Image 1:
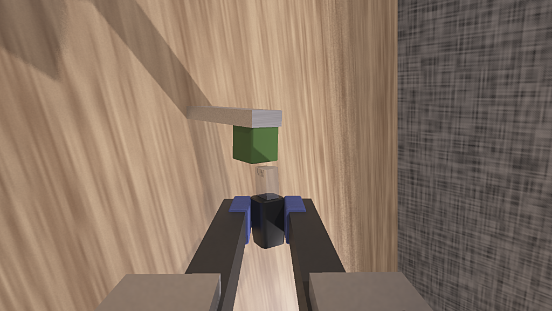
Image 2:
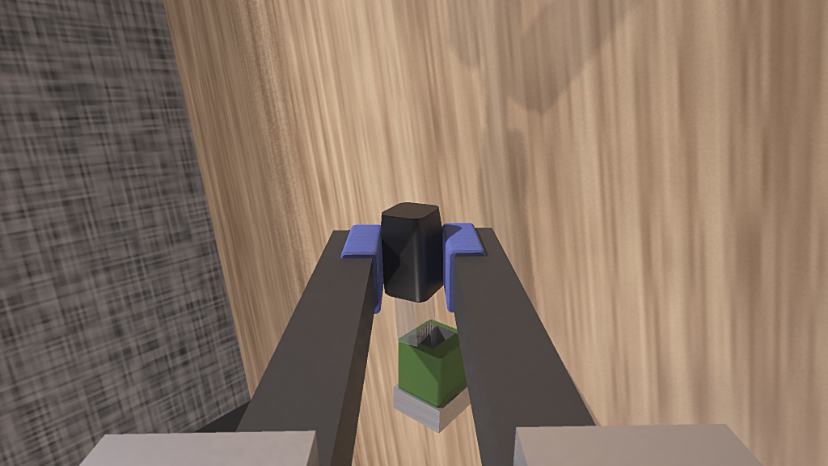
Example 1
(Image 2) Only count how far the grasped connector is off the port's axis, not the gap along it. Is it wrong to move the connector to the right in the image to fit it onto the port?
No
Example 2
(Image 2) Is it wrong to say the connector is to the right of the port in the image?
Yes
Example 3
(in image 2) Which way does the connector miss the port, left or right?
left
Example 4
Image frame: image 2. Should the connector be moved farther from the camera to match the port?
Yes
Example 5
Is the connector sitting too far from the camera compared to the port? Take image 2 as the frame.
No
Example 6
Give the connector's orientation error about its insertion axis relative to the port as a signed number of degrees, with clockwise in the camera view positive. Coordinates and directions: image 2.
-10°
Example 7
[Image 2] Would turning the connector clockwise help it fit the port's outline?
Yes.
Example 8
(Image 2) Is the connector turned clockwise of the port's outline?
No.
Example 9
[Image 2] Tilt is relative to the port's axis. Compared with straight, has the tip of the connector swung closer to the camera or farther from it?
farther
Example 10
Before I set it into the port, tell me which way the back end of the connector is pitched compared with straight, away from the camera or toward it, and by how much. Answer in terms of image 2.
Toward the camera by 2°
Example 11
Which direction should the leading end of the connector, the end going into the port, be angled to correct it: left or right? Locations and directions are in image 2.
left
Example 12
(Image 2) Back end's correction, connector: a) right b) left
a
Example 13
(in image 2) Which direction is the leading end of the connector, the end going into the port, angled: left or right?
right
